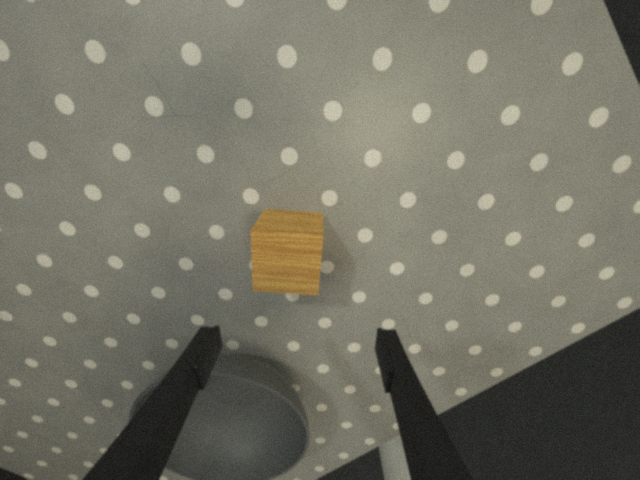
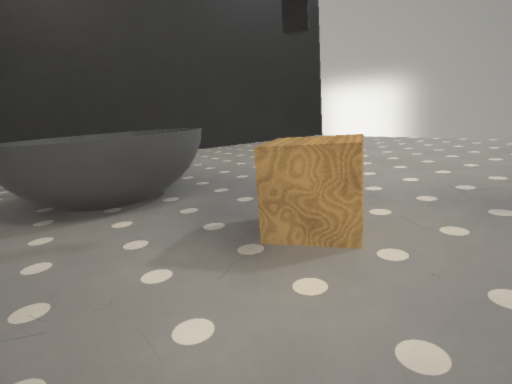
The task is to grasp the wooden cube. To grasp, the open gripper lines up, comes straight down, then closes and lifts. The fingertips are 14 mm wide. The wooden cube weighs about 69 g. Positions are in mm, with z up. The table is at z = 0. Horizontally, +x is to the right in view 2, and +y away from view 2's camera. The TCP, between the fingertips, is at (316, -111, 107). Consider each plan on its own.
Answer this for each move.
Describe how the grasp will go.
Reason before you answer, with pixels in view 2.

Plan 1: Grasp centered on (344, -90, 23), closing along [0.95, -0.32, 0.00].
Open fingertips: (268, 182) and (415, 181)
Their height above the table: 23 mm
Way in: clear.
The fingers overlap it by 25 mm from their tips.
Width at the pads: 49 mm
Once gripped, the pads press on it head-on.
Weight: about 69 g
Center of mass: (314, 185), 15 mm horizontally from the middle of where it's gripped
The pads can hold that.
Answer: It's held firmly, and lifts cleanly.

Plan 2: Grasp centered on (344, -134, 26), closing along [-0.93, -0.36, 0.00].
Open fingertips: (277, 210) and (431, 183)
Their height above the table: 26 mm
Way in: clear.
The fingers overlap it by 23 mm from their tips.
They only catch its edge, so the first finger pushes it aside.
Answer: A finger catches its edge, and pushes it aside.

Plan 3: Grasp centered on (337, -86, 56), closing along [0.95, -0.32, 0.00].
Open fingertips: (252, 127) and (399, 118)
Their height above the table: 56 mm
Way in: clear.
Between the pads: nothing. They close 8 mm short of it.
Answer: The fingers miss it, and close on air.

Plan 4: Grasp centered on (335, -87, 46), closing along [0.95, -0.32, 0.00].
Open fingertips: (250, 145) and (396, 139)
Their height above the table: 46 mm
Way in: clear.
The fingers overlap it by 3 mm from their tips.
Width at the pads: 48 mm
Once gripped, the pads press on it head-on.
Weight: about 69 g
Center of mass: (314, 185), 14 mm horizontally from the middle of where it's gripped
The pads can hold that.
Answer: It's held firmly, and lifts cleanly.

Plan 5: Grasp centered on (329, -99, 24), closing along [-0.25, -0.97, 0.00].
Open fingertips: (304, 206) and (319, 172)
Their height above the table: 24 mm
Way in: clear.
The fingers overlap it by 25 mm from their tips.
Width at the pads: 48 mm
Once gripped, the pads press on it head-on.
Weight: about 69 g
Center of mass: (314, 185), 1 mm horizontally from the middle of where it's gripped
The pads can hold that.
Answer: It's held firmly, and lifts cleanly.

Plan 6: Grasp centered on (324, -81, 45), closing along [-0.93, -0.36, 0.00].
Open fingertips: (231, 152) and (355, 138)
Their height above the table: 45 mm
Way in: clear.
The fingers overlap it by 4 mm from their tips.
They meet a corner or a slope.
That's too steep for friction to hold.
Answer: It slips out as the fingers close.
